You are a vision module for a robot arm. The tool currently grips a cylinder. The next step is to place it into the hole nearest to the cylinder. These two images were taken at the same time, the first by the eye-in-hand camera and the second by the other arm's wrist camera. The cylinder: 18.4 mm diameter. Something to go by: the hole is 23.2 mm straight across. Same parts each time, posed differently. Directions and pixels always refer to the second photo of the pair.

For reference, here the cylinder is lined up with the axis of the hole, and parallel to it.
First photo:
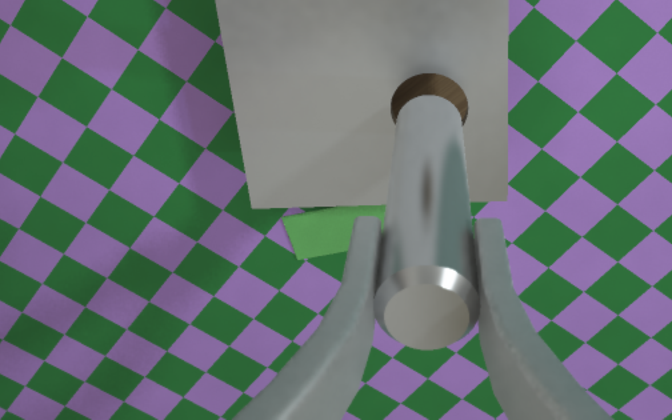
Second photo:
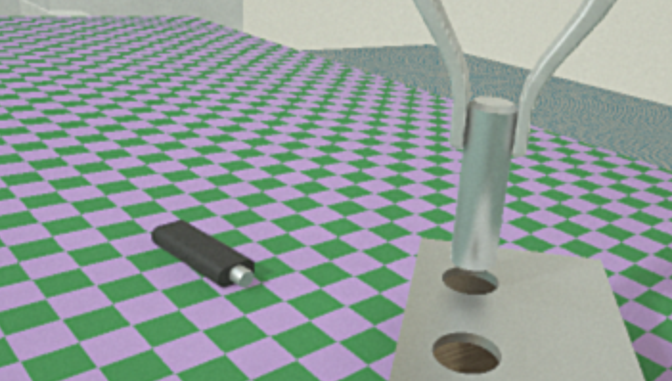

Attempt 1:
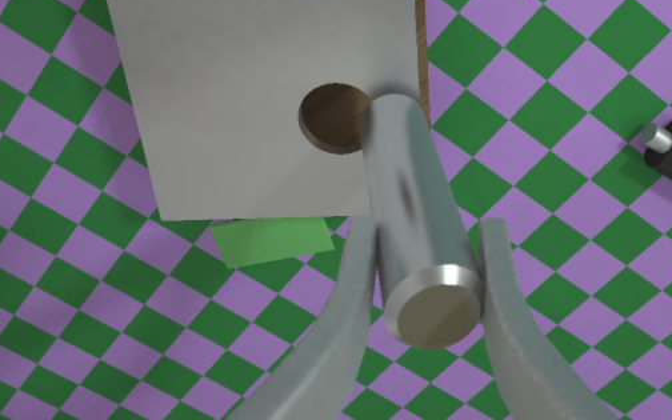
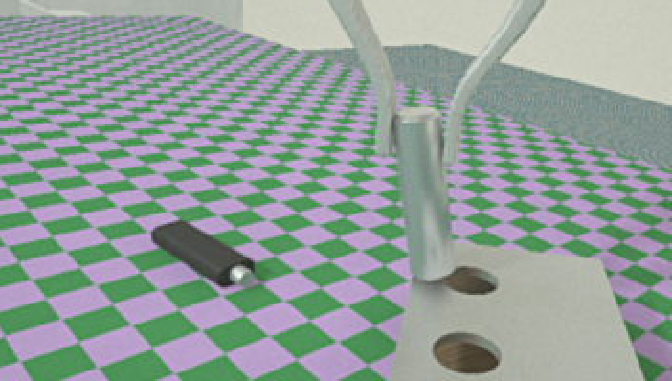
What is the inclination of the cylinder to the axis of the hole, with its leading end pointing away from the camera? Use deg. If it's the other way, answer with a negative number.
-1
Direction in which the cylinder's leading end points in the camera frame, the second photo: [0.09, 0.95, 0.31]
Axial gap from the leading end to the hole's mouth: 2 mm

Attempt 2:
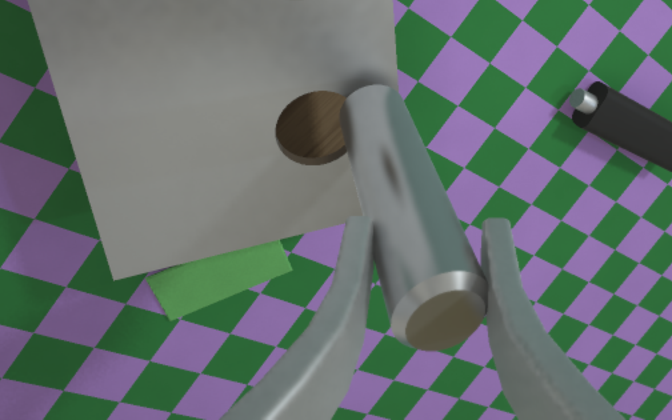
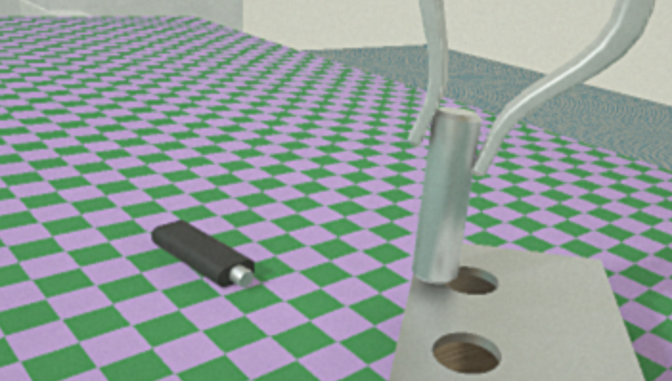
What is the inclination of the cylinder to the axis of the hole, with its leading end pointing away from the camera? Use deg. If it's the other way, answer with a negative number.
-5
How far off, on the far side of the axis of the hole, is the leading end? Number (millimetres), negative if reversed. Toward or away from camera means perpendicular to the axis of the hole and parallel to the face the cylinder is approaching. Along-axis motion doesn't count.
-4
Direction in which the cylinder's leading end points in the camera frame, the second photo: [-0.14, 0.96, 0.25]
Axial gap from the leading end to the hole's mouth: 2 mm

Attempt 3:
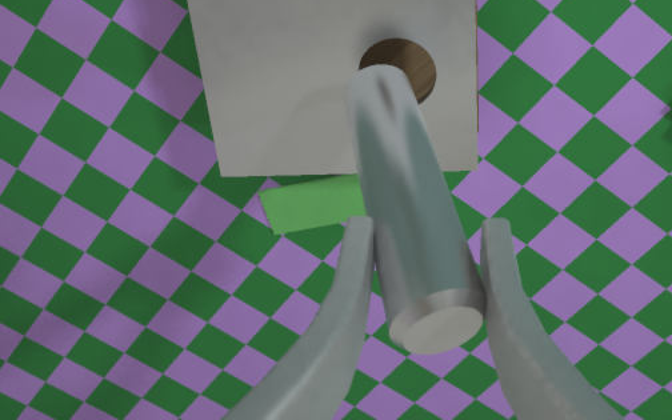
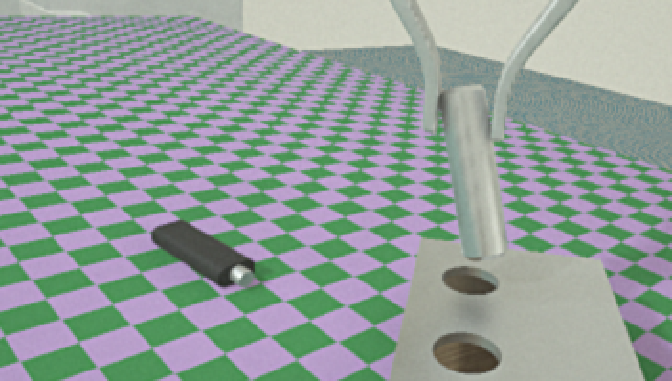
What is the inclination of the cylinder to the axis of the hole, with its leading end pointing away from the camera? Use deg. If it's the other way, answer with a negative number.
-15
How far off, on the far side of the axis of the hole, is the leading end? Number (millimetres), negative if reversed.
-2
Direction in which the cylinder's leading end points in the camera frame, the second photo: [0.15, 0.99, 0.06]
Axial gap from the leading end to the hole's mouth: 12 mm

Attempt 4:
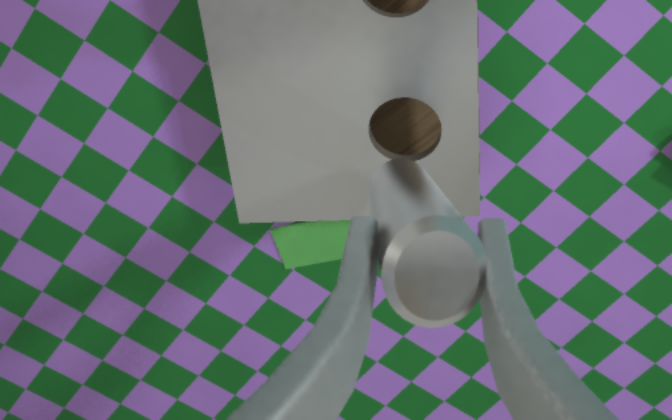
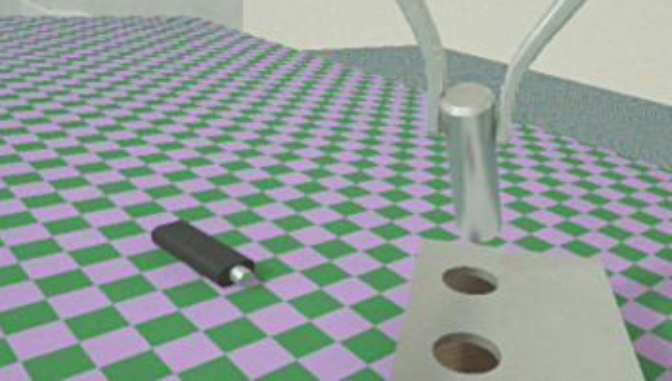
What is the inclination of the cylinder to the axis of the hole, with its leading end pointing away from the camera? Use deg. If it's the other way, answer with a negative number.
24
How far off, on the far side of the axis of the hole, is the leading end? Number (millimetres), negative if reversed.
8
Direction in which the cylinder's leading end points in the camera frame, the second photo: [0.10, 0.73, 0.67]
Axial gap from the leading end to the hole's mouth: 19 mm
